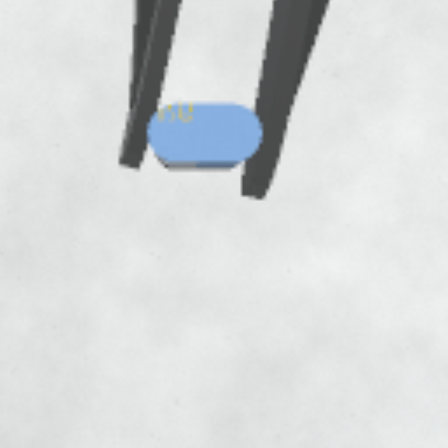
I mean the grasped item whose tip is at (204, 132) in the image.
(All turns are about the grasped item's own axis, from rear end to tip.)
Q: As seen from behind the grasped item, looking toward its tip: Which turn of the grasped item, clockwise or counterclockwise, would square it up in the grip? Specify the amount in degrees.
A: Counterclockwise, 13.8 degrees

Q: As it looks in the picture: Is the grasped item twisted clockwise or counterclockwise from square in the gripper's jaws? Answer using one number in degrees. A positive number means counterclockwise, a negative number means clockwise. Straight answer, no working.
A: 13.8
